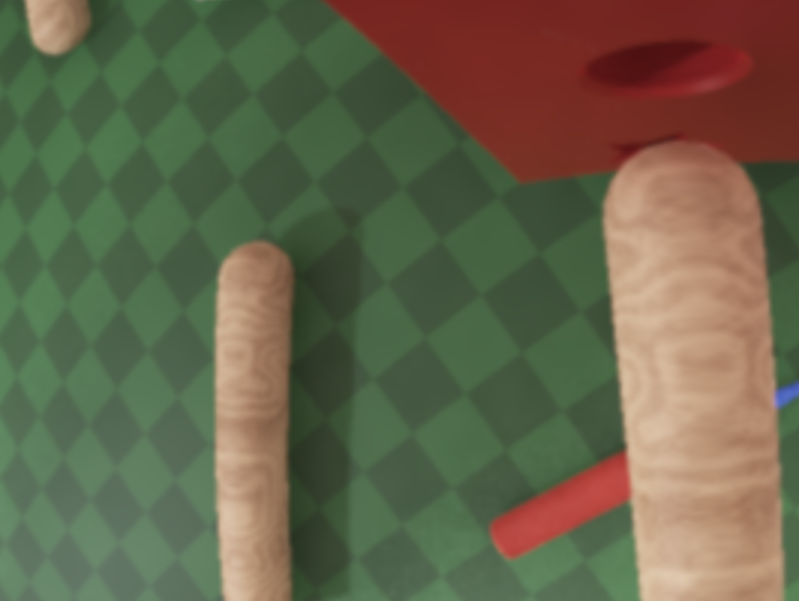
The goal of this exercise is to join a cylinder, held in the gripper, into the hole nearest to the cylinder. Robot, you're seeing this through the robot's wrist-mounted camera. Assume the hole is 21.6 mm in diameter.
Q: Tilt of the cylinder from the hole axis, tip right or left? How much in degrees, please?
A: 0 deg
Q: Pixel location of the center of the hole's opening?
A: (664, 72)
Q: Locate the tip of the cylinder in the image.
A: (674, 145)
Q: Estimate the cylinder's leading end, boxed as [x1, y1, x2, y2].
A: [658, 141, 689, 148]
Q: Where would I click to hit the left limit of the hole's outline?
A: (586, 81)
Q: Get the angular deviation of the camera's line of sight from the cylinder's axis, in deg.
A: 76 deg
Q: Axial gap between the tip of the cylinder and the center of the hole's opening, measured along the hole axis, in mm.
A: 11.1 mm
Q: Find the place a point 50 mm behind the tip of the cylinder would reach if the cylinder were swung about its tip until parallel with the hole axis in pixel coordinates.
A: (706, 496)
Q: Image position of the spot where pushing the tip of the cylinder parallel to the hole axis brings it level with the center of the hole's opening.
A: (665, 72)
